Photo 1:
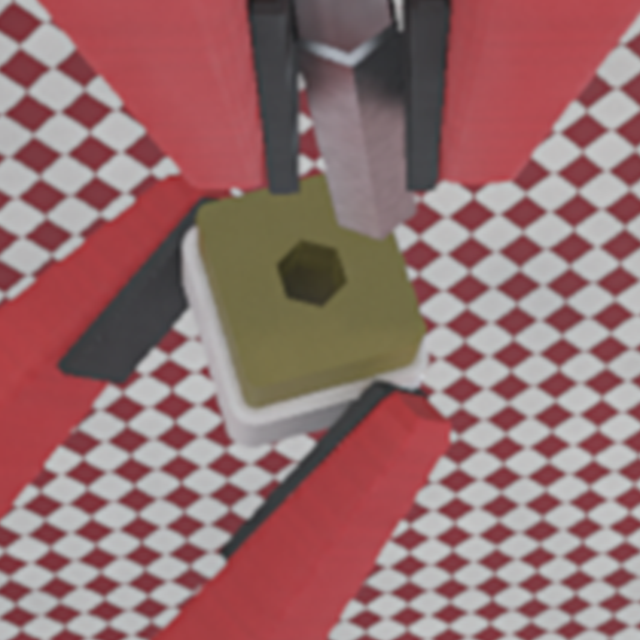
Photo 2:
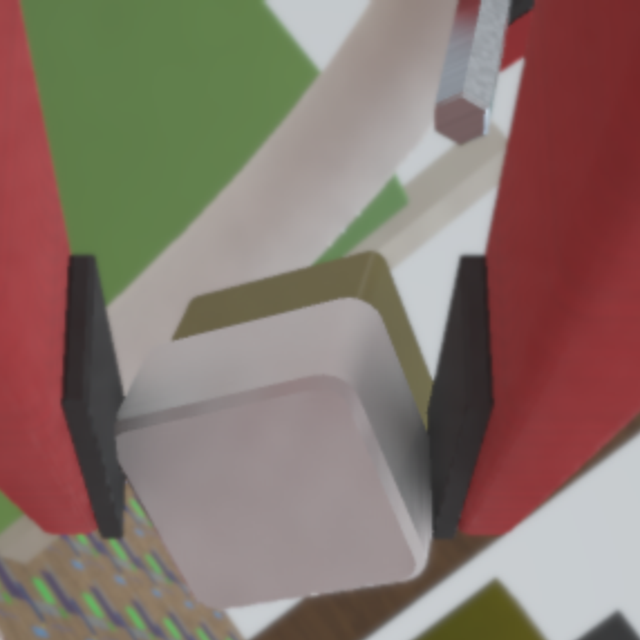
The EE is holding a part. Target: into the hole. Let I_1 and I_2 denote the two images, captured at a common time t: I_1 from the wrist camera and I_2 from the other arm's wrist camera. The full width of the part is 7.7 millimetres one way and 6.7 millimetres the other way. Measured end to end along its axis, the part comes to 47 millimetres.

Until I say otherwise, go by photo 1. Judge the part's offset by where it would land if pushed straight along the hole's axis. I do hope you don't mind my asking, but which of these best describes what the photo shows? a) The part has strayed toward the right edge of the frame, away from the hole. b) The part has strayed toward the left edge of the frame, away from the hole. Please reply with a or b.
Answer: a

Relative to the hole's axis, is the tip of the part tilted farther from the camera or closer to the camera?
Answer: farther

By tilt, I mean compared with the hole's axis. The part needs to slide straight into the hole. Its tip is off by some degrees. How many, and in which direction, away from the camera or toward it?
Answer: 6 degrees, away from the camera.

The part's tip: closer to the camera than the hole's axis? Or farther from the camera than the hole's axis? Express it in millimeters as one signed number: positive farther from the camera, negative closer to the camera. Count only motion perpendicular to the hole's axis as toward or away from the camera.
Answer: -7.9

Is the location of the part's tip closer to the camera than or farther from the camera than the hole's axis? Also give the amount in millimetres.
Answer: closer, 7.9 mm

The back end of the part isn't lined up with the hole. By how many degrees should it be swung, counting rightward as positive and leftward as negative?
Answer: +6°

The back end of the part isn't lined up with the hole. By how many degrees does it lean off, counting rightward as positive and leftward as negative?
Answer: -6°

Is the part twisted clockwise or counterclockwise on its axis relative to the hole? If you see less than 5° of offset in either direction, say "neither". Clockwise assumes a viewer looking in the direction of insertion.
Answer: clockwise

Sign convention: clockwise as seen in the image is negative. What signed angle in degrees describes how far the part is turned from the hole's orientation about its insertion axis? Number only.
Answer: -9
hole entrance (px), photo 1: [311, 273]
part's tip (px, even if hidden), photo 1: [374, 198]
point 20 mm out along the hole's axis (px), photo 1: [323, 213]
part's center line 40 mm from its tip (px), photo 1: [348, 41]
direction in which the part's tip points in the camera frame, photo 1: [0.01, 0.19, 0.98]
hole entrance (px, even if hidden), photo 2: [317, 360]
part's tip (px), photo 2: [460, 121]
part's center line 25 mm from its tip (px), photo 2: [483, 9]
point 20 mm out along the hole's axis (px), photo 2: [352, 260]
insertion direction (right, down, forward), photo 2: [-0.21, 0.69, -0.69]
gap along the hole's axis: 48.8 mm
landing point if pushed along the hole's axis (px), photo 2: [398, 339]
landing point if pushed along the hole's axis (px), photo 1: [334, 349]
